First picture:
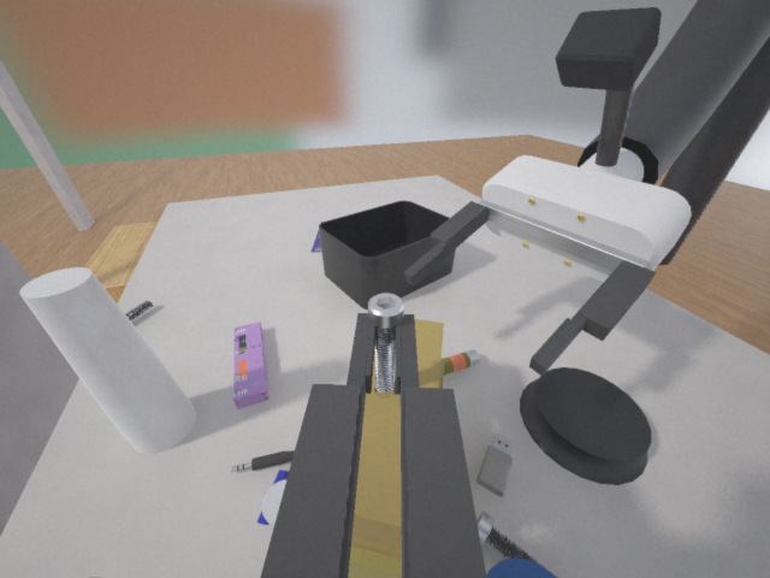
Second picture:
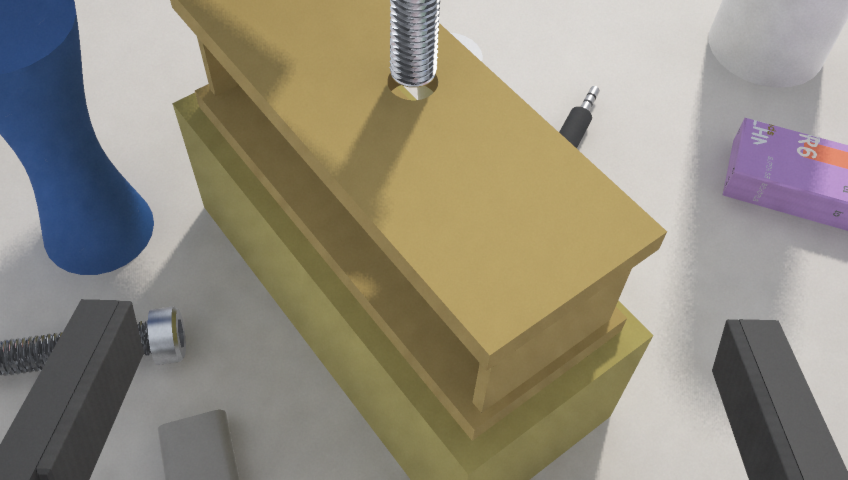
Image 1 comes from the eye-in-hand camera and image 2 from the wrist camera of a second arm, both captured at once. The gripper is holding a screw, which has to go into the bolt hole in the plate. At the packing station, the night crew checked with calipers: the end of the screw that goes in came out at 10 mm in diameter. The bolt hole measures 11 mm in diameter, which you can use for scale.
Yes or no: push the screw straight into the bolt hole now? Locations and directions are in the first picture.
Yes. It's lined up and straight, so push it straight in.
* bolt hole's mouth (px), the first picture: (384, 389)
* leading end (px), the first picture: (384, 386)
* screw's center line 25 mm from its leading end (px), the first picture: (385, 353)
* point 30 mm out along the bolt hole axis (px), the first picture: (385, 350)
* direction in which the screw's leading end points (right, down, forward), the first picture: [-0.01, 0.81, 0.58]
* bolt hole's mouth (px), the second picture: (412, 81)
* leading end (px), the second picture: (413, 72)
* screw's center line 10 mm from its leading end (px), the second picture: (414, 36)
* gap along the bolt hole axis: 2.8 mm
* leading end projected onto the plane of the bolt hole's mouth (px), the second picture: (412, 81)
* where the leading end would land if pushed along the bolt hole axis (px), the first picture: (384, 389)
